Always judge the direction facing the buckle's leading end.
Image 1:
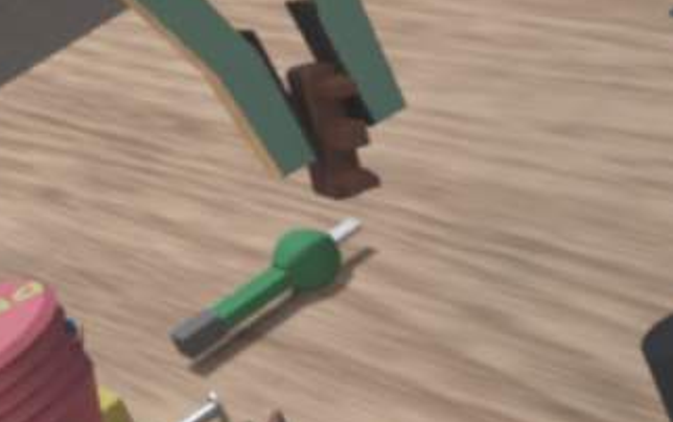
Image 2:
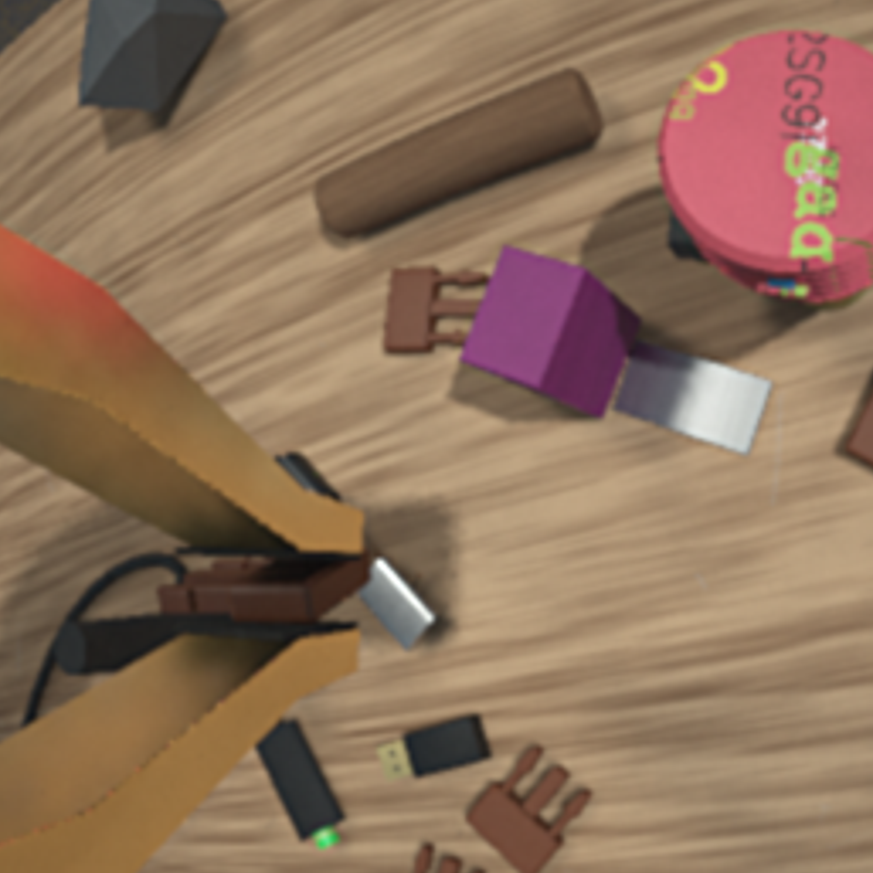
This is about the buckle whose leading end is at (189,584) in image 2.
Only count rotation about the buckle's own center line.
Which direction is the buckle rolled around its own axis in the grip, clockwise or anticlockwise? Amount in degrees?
clockwise, 15°
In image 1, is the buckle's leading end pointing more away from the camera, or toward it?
toward
